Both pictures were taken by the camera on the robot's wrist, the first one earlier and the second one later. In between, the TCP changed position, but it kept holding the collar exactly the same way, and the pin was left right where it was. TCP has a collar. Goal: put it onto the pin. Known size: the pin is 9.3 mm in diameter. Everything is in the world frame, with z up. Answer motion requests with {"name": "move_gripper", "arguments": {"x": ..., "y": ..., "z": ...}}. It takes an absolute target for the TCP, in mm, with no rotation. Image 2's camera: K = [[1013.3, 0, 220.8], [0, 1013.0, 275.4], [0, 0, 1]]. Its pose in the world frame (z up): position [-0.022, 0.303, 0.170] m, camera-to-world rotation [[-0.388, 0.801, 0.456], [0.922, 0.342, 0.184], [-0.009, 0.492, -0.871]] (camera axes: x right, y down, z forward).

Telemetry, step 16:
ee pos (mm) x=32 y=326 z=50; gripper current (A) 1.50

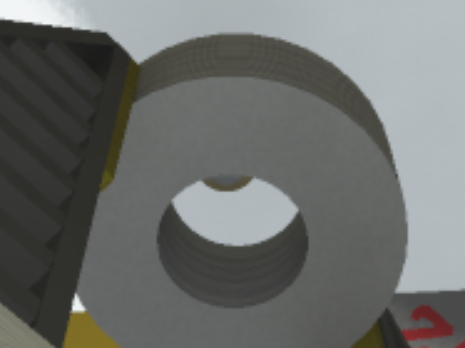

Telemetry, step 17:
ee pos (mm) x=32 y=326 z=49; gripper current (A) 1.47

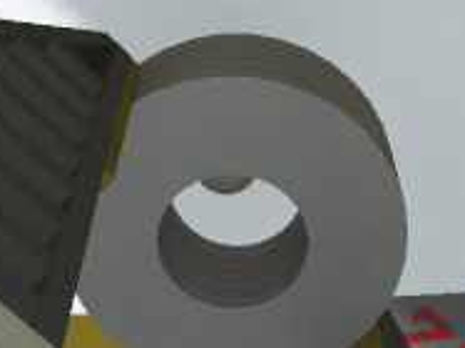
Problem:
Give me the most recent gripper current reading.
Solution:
1.47 A
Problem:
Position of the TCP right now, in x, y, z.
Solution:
x=32 y=326 z=49
